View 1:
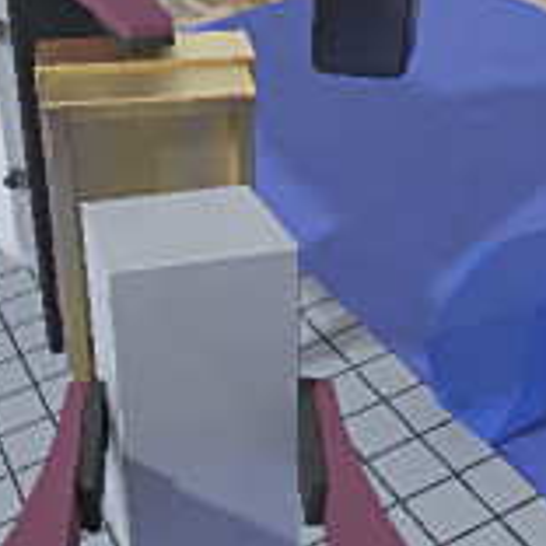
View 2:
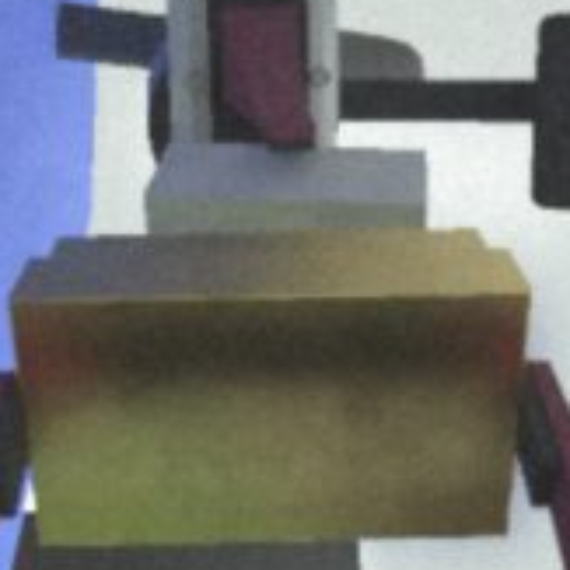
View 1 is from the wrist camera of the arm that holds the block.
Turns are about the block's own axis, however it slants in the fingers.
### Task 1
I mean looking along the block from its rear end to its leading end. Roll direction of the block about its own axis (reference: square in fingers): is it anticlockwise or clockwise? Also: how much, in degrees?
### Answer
anticlockwise, 2 deg
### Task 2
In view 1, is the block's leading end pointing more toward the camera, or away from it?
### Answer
away
